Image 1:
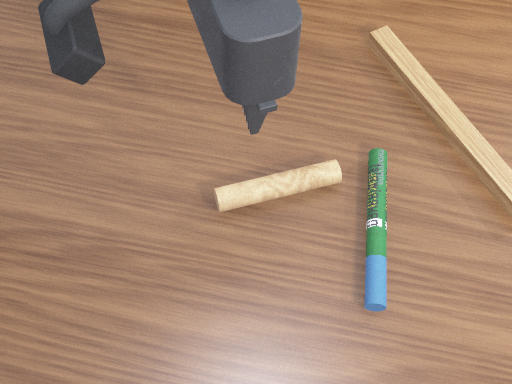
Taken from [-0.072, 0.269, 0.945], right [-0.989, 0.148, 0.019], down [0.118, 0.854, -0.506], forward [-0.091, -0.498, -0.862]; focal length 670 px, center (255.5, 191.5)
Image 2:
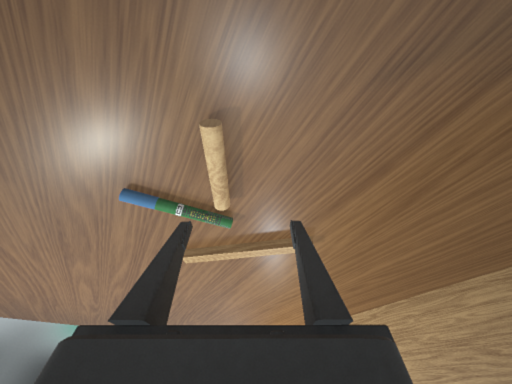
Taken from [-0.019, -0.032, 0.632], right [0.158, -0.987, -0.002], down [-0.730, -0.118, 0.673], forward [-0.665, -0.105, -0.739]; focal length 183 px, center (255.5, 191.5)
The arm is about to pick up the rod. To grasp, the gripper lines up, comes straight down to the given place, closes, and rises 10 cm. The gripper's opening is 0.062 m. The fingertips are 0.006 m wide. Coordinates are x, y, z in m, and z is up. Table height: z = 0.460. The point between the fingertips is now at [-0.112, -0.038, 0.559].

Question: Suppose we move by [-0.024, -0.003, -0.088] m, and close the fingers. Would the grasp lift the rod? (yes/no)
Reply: no

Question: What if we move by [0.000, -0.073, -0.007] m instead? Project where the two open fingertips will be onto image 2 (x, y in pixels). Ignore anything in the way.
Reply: [301, 226] and [390, 225]

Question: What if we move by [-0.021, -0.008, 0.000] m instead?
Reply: [206, 242] and [293, 242]

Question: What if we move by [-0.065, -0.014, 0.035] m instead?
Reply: [205, 317] and [290, 317]

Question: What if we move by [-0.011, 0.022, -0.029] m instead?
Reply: [173, 200] and [253, 199]

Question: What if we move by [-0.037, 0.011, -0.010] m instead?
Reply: [184, 241] and [261, 240]

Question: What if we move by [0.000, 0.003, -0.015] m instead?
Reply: [192, 205] and [282, 205]

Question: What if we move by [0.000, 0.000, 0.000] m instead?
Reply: [192, 223] and [289, 222]

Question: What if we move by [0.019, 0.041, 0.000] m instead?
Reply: [111, 194] and [225, 193]
